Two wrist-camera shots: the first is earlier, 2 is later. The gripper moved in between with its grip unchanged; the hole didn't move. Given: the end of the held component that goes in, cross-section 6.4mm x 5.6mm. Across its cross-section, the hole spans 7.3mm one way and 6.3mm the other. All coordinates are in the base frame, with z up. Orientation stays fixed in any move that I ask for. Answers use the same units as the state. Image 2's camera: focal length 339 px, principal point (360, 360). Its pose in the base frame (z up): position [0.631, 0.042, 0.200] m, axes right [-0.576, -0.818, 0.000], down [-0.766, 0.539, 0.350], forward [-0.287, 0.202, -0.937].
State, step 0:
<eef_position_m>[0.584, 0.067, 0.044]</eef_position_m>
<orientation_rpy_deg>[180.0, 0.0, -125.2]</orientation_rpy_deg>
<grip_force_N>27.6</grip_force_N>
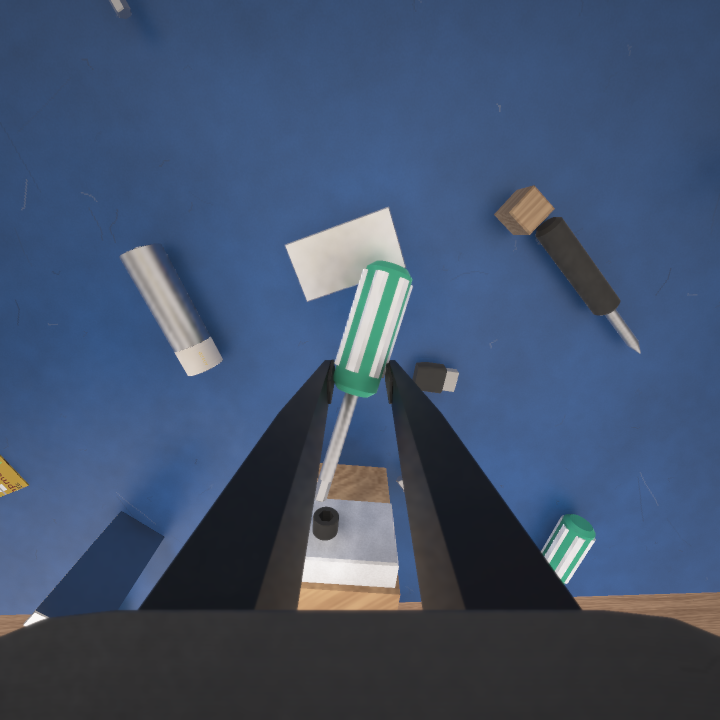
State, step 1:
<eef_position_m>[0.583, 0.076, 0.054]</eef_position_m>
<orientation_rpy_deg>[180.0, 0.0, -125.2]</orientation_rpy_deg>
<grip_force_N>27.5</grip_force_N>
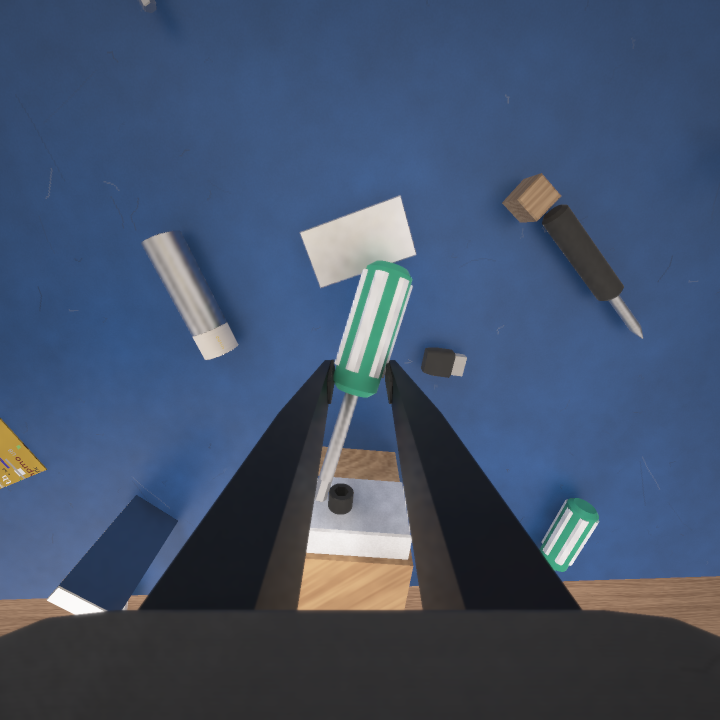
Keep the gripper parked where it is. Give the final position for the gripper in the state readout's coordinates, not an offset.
[0.583, 0.076, 0.054]
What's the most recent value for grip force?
27.5 N
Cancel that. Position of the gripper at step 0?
[0.584, 0.067, 0.044]
